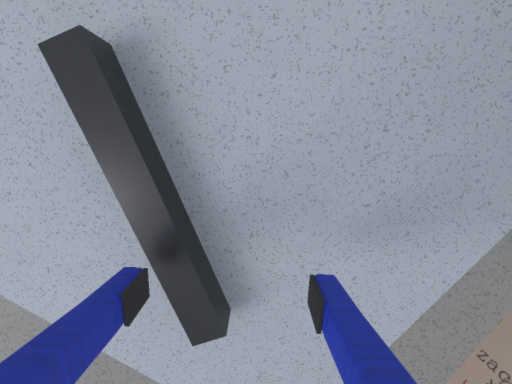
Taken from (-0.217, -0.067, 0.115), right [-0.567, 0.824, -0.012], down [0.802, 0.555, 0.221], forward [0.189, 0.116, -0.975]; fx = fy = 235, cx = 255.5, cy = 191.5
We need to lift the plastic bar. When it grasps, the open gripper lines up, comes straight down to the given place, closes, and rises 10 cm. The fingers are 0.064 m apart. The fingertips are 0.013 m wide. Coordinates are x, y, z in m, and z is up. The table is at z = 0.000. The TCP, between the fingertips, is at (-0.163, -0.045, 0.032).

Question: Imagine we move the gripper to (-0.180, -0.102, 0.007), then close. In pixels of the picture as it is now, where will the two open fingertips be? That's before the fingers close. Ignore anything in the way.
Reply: (83, 161) and (220, 166)

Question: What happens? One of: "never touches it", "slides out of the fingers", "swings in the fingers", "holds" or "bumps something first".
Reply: holds

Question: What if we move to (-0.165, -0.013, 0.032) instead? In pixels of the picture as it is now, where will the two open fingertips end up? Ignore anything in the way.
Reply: (217, 318) and (371, 324)

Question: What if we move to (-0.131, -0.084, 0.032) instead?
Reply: (25, 290) and (182, 296)
